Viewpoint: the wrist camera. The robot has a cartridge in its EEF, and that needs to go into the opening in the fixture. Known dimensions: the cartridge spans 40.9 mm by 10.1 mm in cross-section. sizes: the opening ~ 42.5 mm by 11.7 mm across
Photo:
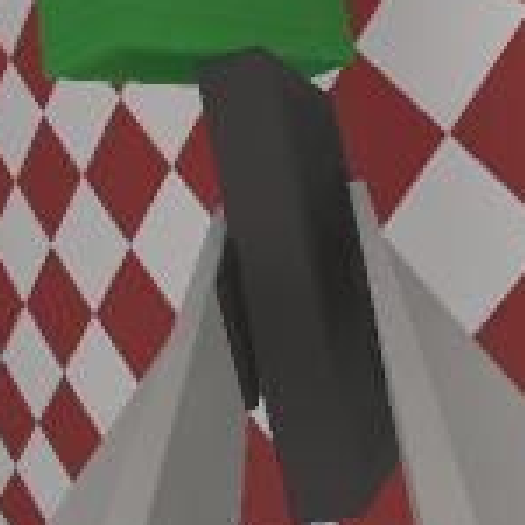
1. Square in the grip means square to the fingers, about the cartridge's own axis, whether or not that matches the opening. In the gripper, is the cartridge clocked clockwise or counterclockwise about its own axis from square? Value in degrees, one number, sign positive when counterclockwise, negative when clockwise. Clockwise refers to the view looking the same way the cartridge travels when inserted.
12

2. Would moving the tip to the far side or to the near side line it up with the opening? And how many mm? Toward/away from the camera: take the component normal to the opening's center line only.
Unclear from this view: somewhere between 11 mm to the near side and 1 mm to the near side. A closer look or another angle would help.

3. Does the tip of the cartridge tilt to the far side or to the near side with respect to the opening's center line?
far side

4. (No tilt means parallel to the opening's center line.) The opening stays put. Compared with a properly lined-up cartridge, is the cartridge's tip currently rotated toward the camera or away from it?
The tip is rotated 3° away from the camera.

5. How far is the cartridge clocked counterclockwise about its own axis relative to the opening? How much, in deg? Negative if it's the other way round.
-27

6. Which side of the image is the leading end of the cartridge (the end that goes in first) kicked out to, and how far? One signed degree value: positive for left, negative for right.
2°
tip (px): (271, 79)
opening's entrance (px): (212, 70)
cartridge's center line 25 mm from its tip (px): (304, 232)
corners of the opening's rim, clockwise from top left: (73, 74), (122, 50), (331, 66), (280, 84)
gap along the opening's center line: 1 mm
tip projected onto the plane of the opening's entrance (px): (270, 73)
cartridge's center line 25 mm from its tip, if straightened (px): (298, 234)
